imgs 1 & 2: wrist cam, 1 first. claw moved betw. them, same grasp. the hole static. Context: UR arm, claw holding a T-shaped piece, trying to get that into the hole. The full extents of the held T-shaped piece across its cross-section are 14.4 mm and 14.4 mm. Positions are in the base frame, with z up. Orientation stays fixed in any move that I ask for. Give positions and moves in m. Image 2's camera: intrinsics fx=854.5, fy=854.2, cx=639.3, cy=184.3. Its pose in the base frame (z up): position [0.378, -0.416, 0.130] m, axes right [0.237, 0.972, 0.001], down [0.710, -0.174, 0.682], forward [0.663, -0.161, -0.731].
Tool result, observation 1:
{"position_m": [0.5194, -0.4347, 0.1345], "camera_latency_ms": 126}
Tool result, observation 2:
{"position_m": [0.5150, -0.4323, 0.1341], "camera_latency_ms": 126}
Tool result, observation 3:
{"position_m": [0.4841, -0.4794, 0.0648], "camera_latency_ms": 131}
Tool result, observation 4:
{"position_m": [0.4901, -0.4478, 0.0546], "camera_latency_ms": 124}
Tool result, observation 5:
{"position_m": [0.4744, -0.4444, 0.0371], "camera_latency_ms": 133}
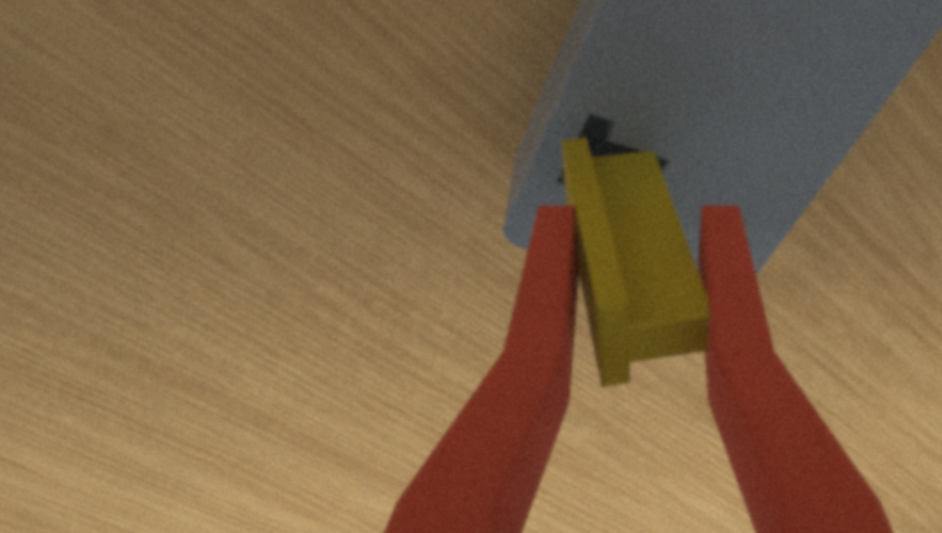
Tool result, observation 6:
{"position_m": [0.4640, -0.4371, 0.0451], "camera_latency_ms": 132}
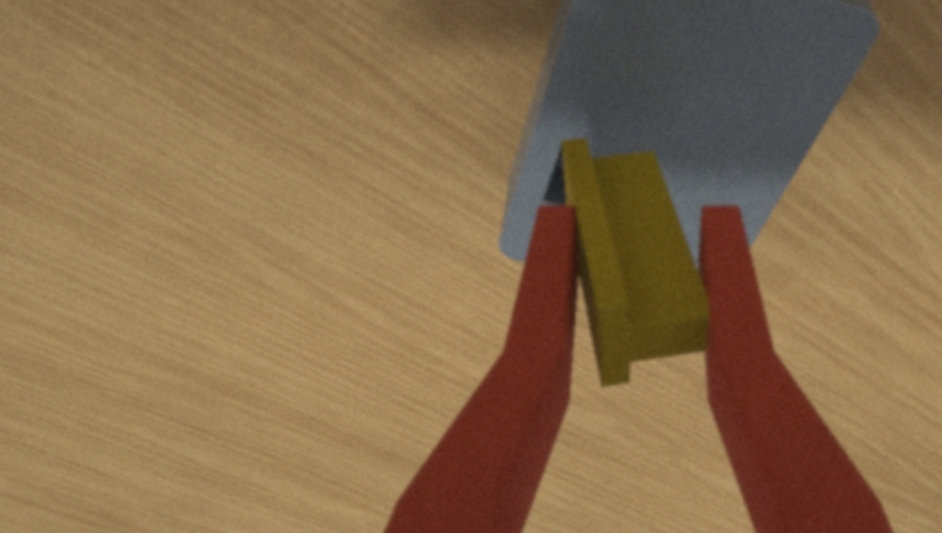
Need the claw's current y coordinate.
-0.4371
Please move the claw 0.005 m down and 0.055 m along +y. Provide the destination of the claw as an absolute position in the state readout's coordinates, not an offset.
[0.4640, -0.3821, 0.0401]
